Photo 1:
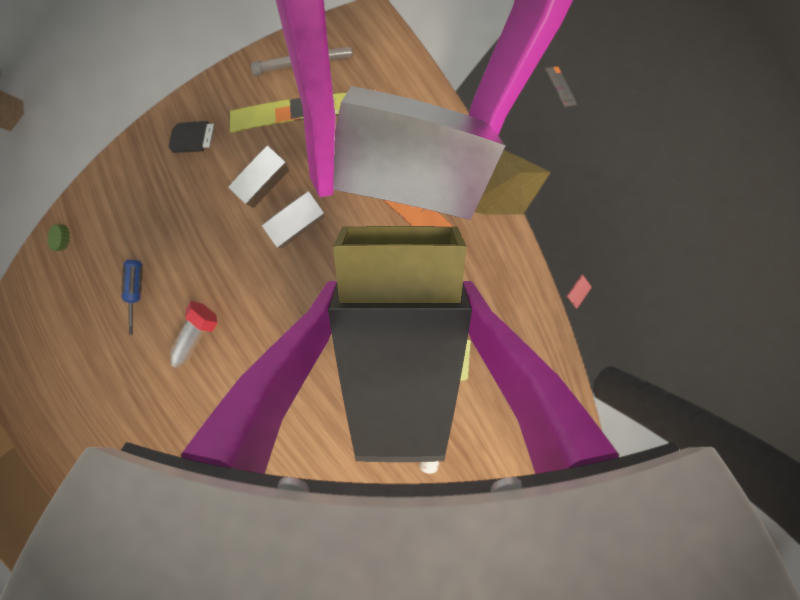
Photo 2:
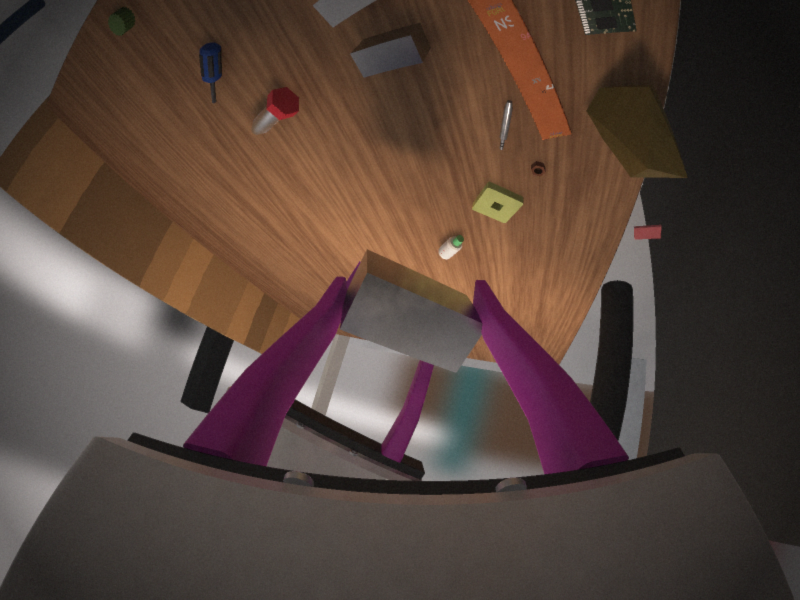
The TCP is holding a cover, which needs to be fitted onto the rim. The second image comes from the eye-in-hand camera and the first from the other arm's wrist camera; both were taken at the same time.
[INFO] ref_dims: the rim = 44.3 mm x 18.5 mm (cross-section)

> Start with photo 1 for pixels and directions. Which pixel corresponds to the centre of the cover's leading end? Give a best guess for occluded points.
(400, 186)

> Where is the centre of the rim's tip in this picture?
(399, 235)

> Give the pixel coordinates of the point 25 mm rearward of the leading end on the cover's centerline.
(420, 122)

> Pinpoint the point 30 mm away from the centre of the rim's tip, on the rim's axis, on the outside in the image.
(399, 150)

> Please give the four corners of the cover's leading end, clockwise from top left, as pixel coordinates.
(337, 159), (460, 187), (470, 220), (325, 189)

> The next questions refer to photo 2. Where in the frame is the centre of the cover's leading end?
(406, 295)

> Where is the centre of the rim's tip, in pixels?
(399, 305)

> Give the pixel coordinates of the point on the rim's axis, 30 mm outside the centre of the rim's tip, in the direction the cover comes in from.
(398, 312)

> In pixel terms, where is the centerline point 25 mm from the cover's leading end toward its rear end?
(414, 322)

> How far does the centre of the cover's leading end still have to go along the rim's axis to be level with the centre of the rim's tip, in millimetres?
15.9 mm

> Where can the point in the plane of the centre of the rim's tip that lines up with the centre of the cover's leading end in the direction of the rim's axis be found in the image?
(406, 293)

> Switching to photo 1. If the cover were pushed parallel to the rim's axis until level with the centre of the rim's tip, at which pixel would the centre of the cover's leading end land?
(400, 228)

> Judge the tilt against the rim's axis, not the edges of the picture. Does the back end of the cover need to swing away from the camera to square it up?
Yes

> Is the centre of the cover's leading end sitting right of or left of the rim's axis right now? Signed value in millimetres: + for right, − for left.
0.2

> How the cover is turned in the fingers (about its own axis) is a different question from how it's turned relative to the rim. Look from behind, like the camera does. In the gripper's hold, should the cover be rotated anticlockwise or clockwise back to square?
It should be rotated anticlockwise by 27 degrees.

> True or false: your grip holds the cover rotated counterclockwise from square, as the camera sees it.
False

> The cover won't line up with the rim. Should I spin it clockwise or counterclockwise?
Spin it 2° clockwise.

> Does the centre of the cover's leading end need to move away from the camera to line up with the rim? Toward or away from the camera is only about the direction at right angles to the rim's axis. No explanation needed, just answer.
No

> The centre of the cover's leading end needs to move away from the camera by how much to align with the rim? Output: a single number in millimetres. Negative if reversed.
-6.6

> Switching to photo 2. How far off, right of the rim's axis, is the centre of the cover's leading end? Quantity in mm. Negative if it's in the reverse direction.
3.3

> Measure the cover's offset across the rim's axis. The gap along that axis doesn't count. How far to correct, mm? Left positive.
3.3 mm

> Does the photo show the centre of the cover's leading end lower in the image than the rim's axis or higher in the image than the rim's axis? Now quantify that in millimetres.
Higher, 5.8 mm

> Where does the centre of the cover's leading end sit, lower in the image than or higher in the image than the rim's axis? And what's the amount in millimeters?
Higher, 5.8 mm

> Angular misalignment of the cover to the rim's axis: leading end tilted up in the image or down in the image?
Up
